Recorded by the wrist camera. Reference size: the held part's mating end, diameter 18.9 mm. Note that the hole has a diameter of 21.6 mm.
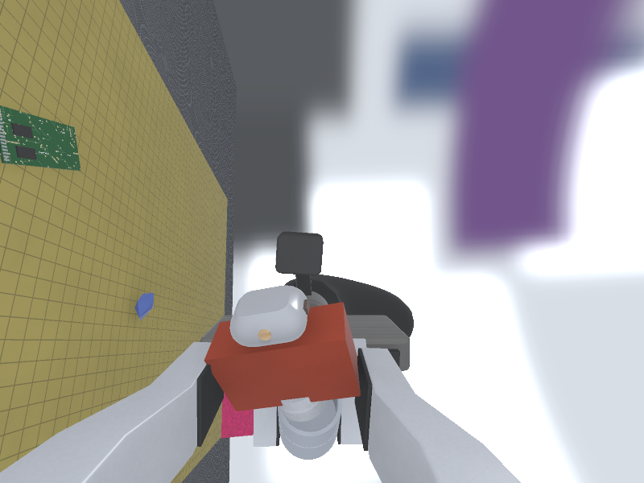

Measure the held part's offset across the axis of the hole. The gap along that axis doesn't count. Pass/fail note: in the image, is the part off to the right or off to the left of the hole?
Off to the left
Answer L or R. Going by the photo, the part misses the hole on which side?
L
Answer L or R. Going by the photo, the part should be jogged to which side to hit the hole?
R
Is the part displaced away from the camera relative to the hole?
No
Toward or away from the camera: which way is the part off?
Toward the camera
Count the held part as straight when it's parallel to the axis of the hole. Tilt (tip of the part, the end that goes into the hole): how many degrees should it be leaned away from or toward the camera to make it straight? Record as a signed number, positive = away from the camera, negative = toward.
7°
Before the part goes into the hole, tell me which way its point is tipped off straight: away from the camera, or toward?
Toward
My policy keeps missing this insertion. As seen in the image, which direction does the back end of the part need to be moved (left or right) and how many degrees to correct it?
Right, 16 degrees
